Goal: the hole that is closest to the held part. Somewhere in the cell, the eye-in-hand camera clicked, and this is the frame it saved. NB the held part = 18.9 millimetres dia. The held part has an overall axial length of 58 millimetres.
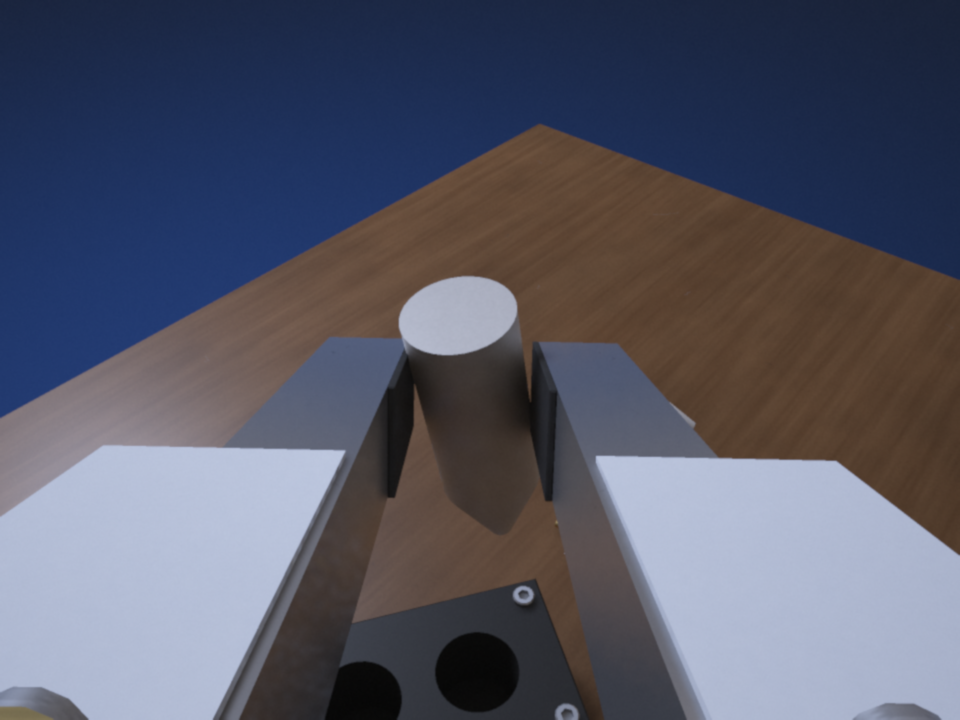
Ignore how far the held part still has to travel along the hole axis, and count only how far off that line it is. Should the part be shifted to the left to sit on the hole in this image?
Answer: Yes
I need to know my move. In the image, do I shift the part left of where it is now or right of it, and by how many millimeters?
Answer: Left of it, 5 mm
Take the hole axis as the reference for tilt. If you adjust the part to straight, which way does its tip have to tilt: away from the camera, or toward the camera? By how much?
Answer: Toward the camera, 2 degrees
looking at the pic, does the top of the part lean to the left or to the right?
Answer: left
